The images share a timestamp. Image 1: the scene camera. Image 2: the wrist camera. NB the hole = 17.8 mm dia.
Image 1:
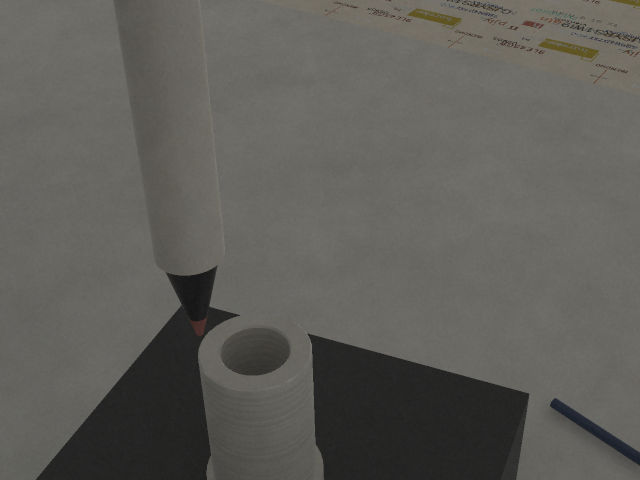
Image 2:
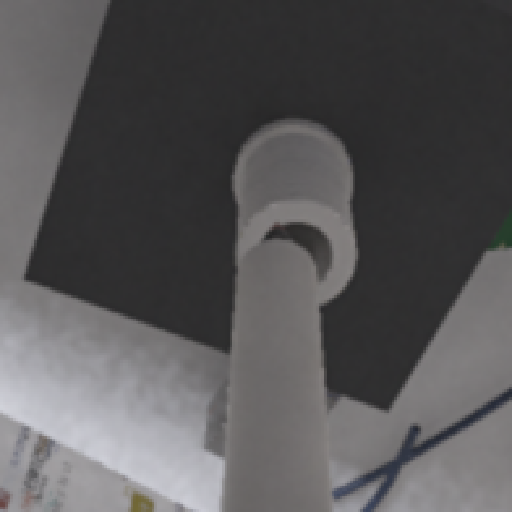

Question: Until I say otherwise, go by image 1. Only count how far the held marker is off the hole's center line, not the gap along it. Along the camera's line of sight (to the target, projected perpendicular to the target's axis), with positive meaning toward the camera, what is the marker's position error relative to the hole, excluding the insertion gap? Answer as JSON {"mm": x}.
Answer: {"mm": 2.7}
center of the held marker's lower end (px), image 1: [200, 333]
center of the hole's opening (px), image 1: [255, 349]
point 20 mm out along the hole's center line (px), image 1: [249, 288]
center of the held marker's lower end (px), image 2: [276, 225]
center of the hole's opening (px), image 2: [296, 257]
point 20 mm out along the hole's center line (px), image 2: [297, 297]
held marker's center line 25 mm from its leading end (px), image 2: [276, 277]
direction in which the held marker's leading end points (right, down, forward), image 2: [0.00, -0.59, 0.81]
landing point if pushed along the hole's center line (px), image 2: [276, 207]
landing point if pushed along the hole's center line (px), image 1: [203, 363]

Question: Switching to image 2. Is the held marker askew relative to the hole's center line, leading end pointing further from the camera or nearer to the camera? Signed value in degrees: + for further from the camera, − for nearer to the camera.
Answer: 0

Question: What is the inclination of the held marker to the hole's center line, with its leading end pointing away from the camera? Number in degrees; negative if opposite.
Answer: 0
